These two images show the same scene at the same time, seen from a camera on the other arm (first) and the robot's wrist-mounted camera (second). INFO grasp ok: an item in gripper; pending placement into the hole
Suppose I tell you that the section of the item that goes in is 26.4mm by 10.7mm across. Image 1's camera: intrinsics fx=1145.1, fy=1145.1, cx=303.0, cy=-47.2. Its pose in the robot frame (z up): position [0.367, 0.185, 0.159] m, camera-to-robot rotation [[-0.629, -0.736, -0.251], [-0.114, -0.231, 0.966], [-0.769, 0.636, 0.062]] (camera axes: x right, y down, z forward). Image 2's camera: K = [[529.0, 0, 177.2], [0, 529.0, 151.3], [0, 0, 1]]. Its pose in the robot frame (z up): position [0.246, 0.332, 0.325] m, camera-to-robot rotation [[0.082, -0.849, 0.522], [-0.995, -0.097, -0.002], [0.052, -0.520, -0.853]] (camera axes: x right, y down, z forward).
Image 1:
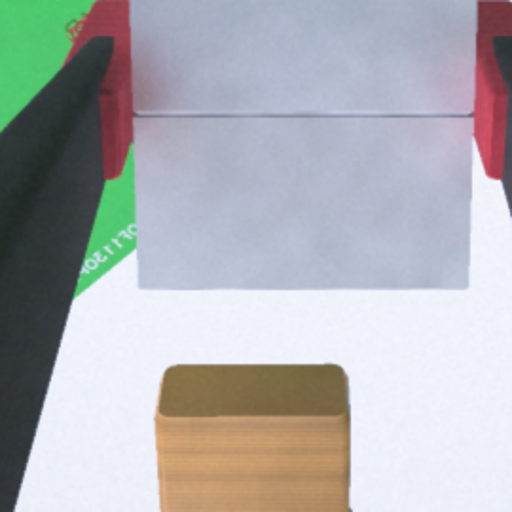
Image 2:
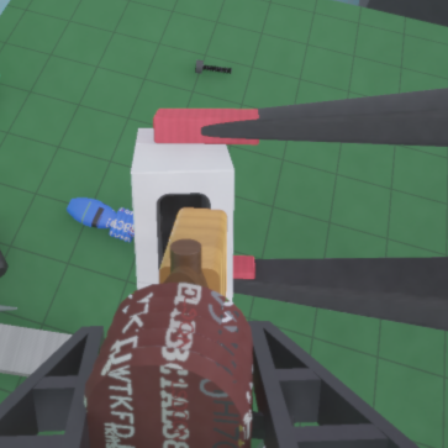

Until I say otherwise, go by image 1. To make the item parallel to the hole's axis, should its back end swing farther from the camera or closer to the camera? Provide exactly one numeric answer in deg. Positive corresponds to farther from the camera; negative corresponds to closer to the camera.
-10

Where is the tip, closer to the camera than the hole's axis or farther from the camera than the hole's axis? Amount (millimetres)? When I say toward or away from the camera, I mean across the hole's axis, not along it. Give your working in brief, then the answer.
Image 1: tip at x=253, y=389, hole at x=303, y=246
Image 2: tip at x=203, y=259, hole at x=184, y=244
Let g be the gap along the axis, d the offset away from image 1's camera, and s the offset to the right in image 1
s ≈ -6.9 mm
In image 1 it looks 18.9 mm out along the axis: 0.91 g - 0.42 d - 0.01 s = 18.9
In image 2 it looks 4.1 mm across the axis (right is positive): -1.0 d - 0.06 s = 4.1
Solving: g = 19.0 mm, d = -3.7 mm
So: Closer, 3.7 mm

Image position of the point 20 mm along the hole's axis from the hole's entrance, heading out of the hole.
x=303, y=380

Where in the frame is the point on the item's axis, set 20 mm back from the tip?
x=256, y=502

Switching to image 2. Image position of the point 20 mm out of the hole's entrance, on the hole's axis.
x=187, y=288

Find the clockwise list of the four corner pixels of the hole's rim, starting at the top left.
x=159, y=197, x=206, y=195, x=207, y=289, x=162, y=290

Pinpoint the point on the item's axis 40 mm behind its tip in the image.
x=177, y=394

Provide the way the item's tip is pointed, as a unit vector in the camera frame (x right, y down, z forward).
[0.15, -0.33, 0.93]

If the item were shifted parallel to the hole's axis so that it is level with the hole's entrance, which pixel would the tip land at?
x=198, y=221

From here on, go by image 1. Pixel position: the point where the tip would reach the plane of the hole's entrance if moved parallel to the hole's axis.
x=252, y=259
